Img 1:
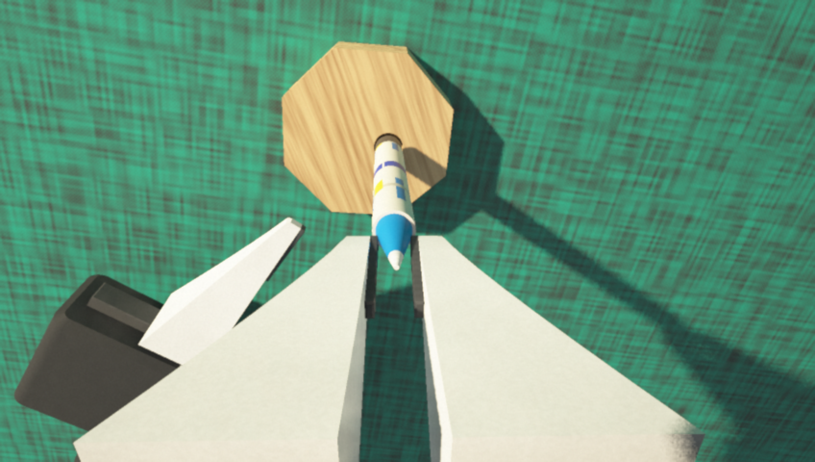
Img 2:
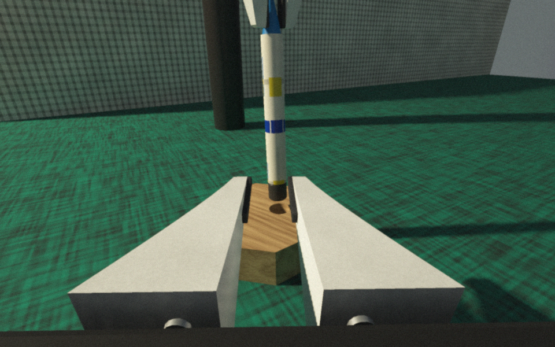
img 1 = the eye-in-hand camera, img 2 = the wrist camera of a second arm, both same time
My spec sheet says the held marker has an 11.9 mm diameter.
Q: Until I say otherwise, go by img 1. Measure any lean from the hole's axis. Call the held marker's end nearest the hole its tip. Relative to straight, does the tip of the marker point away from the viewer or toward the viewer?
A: away

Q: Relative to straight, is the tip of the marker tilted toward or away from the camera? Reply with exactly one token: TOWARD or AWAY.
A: AWAY

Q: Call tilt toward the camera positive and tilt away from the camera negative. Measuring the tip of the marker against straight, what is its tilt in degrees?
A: -4.3°

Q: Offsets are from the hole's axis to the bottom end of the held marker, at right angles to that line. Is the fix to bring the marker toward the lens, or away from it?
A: Away from the lens, 1.7 mm.
